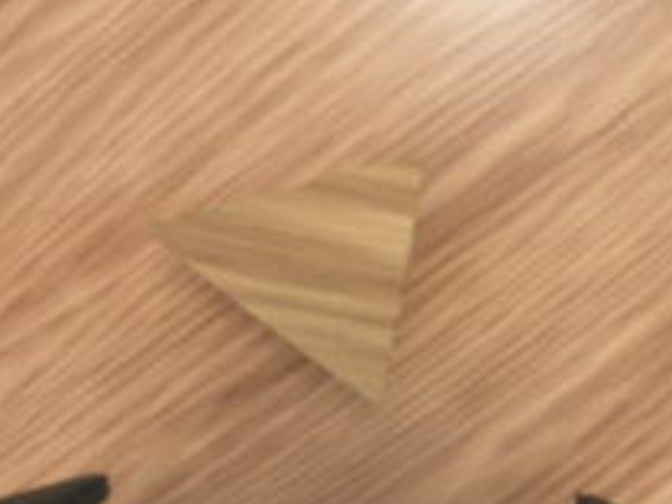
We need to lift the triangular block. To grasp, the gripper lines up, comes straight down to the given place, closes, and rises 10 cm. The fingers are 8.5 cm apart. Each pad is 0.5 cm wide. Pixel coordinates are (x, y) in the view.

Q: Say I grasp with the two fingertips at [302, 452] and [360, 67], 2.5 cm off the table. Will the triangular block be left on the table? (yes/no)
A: no
